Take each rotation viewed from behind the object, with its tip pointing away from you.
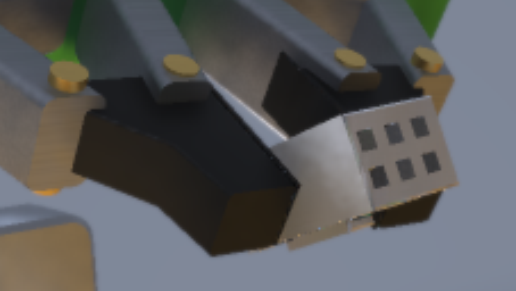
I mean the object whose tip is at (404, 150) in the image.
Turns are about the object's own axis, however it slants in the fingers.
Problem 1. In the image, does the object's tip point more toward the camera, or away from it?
Toward
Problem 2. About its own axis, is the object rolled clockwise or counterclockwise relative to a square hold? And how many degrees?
Clockwise, 7°
